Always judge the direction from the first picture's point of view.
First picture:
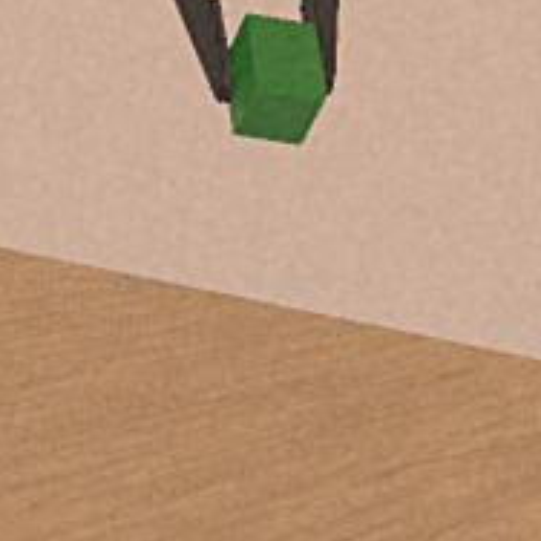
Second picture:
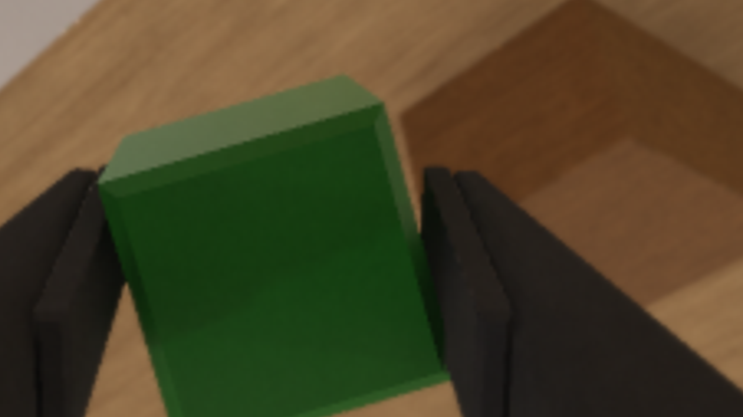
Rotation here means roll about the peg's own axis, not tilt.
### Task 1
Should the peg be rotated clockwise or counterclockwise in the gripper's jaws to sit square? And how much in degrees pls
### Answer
16 degrees counterclockwise
